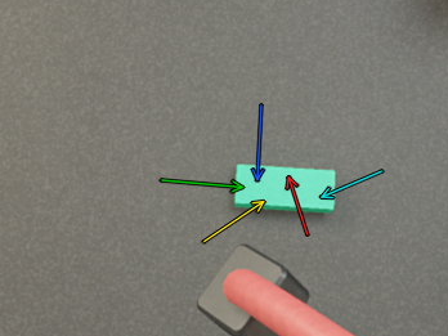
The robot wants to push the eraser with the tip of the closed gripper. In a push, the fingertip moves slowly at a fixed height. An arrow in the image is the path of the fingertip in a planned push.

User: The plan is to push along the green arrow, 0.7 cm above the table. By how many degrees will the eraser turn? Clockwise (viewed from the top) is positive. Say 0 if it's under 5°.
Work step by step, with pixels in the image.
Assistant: The push goes from [161, 180] to [242, 187].
In the image, it goes mostly right.
The center of mass is at [284, 189].
The push's line passes through the center of mass.
Pushing right, through the center of mass, slides it with almost no turn.
Answer: 0
